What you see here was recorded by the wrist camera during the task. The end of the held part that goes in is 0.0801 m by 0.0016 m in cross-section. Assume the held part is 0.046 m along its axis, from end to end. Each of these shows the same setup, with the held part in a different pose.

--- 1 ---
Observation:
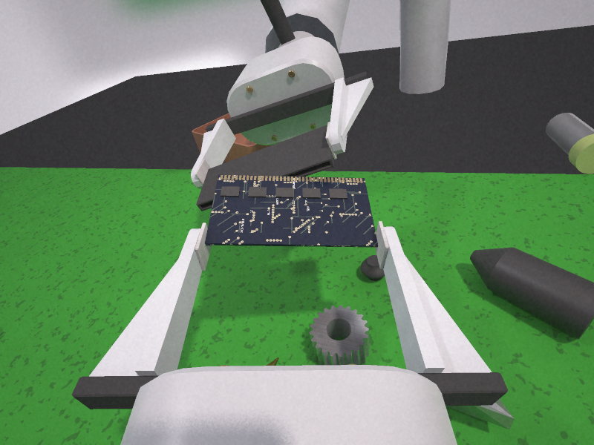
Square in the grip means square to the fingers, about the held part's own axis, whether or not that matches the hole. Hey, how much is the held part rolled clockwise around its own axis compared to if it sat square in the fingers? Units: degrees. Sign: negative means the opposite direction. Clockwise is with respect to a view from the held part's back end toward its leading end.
3
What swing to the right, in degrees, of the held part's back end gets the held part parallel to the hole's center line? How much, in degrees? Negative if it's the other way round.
-2
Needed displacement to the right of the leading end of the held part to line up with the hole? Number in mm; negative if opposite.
-16.4
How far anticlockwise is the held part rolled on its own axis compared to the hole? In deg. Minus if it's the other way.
-25
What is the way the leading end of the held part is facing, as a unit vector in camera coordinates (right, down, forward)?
[-0.02, -0.78, 0.62]
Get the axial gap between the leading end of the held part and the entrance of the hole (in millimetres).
1.0

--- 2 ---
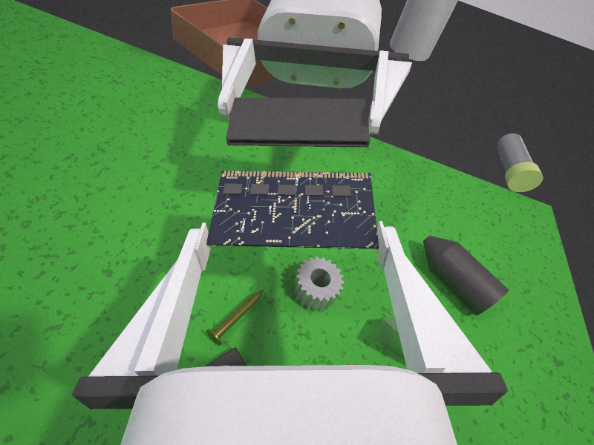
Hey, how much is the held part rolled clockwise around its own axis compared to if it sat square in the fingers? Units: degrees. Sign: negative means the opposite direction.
0
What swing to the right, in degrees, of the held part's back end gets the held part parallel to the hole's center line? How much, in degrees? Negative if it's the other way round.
0
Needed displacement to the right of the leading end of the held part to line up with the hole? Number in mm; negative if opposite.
0.3
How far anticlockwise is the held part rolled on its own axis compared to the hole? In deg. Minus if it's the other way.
0
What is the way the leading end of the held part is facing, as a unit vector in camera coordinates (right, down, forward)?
[0.03, -0.84, 0.54]
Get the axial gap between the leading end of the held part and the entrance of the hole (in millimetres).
25.8

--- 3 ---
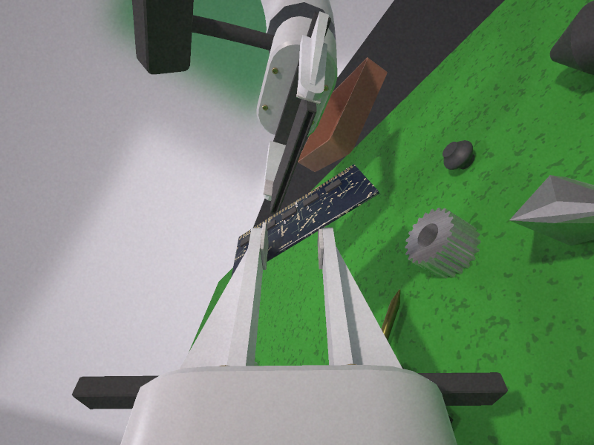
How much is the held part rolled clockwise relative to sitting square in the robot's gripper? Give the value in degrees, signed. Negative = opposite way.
-32
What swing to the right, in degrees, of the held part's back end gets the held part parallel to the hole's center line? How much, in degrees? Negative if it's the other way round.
-4
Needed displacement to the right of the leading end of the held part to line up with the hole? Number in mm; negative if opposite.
-3.7
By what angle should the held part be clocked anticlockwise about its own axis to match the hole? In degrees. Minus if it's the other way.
40
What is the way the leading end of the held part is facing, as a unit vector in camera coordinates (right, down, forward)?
[-0.08, -0.43, 0.90]
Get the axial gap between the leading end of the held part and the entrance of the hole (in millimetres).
33.4

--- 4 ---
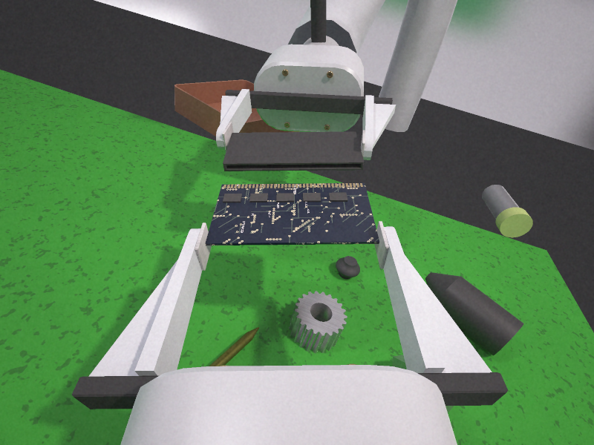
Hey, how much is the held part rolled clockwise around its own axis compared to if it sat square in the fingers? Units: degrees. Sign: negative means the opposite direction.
0
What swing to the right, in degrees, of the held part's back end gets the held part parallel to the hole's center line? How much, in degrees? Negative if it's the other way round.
0
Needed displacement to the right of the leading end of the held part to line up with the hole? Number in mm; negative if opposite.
0.0
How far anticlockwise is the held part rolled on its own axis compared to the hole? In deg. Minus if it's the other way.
0
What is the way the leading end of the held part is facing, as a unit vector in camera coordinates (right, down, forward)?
[-0.01, -0.69, 0.73]
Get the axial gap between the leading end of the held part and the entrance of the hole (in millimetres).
17.9
